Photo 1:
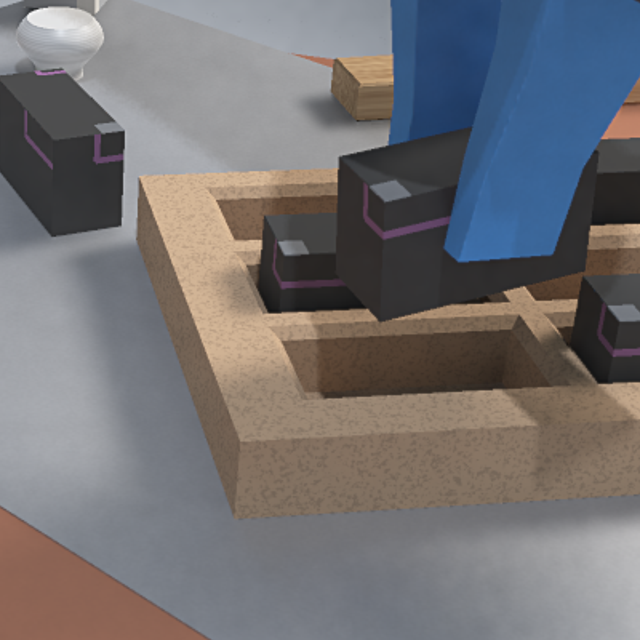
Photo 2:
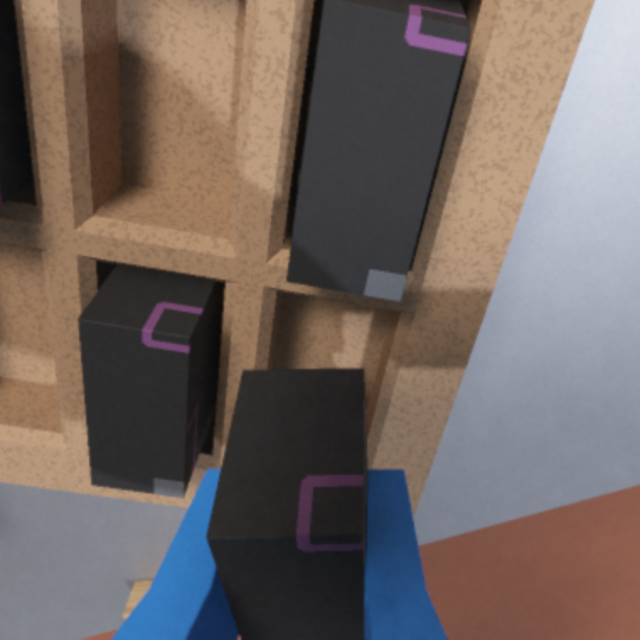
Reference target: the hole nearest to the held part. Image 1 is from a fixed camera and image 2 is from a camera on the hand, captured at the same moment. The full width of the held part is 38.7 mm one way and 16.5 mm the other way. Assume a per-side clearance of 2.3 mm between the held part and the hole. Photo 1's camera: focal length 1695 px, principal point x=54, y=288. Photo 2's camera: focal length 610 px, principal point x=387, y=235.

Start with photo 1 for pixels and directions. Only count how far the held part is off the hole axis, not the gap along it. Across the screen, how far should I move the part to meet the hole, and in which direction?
5 mm to the left
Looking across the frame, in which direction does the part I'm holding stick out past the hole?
To the right.
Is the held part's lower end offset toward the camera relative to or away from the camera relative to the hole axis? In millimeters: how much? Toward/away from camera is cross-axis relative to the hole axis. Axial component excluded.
2 mm away
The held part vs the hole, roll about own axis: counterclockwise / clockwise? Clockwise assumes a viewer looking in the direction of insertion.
counterclockwise
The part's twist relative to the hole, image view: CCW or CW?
CCW
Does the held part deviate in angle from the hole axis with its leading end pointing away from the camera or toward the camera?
away
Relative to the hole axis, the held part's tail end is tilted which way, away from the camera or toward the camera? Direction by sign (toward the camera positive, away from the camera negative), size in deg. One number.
5
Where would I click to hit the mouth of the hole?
x=415, y=355
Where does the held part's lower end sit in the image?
x=459, y=273
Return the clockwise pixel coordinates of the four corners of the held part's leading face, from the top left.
x=335, y=274, x=533, y=226, x=585, y=271, x=379, y=323
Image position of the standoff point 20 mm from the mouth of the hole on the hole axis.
x=428, y=254
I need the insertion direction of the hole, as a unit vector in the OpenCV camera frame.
[-0.01, 0.88, 0.48]
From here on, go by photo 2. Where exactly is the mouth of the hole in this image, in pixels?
x=320, y=401
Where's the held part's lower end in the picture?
x=313, y=452
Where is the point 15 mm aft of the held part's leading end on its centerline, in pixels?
x=305, y=549
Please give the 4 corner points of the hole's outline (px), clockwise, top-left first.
x=274, y=298, x=400, y=319, x=357, y=485, x=252, y=470
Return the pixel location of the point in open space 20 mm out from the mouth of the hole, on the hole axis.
x=305, y=497
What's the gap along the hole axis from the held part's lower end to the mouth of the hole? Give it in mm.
16 mm
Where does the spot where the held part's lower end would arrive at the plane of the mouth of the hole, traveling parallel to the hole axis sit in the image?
x=325, y=378
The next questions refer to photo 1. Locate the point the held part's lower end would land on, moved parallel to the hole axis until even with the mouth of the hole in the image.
x=447, y=353
